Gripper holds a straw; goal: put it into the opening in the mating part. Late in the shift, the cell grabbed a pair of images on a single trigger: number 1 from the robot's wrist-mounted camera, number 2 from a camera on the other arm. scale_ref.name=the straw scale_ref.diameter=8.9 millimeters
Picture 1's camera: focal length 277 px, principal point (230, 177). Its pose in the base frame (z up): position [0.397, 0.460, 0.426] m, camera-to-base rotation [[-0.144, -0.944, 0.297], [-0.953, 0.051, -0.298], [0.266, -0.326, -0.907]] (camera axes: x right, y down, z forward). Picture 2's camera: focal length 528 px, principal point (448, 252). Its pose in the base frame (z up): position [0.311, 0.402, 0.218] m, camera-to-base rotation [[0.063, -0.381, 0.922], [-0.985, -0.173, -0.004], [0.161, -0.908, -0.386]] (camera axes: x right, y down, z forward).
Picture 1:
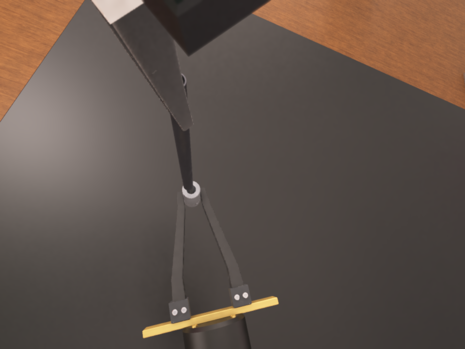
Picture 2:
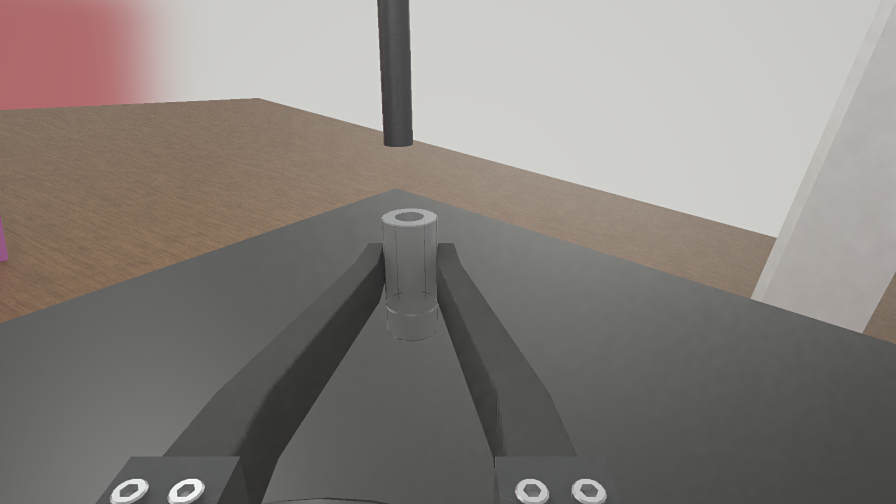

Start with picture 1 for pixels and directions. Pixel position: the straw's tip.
(188, 185)

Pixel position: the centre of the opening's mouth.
(191, 189)

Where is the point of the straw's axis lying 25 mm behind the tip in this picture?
(187, 176)

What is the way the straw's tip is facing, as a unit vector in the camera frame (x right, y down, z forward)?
[-0.11, 0.31, 0.94]

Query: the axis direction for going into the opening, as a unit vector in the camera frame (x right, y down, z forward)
[-0.11, 0.31, 0.94]

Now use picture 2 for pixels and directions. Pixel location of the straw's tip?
(398, 144)

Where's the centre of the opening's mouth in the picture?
(409, 216)

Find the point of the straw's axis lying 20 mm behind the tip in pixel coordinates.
(395, 74)

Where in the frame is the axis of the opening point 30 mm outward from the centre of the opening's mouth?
(406, 122)

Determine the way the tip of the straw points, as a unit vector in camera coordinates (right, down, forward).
[0.00, 0.92, 0.38]

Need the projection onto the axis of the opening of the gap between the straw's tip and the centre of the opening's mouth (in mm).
24 mm

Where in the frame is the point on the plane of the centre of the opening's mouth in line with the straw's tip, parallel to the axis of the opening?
(401, 219)

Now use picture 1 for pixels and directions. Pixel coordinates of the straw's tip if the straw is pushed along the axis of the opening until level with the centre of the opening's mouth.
(189, 192)

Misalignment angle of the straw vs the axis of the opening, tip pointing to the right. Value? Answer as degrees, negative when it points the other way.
0.0

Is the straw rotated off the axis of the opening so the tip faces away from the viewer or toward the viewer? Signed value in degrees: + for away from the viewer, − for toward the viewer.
0.0

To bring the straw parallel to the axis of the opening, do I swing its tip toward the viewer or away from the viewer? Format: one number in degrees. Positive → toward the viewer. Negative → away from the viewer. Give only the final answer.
0.0

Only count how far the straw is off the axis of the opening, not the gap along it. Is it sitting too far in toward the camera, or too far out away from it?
Too far in toward the camera

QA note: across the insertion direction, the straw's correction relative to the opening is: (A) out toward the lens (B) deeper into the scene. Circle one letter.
B

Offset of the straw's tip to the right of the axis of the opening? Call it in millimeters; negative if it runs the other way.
-2

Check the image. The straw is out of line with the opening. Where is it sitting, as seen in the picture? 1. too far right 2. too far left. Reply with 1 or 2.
2
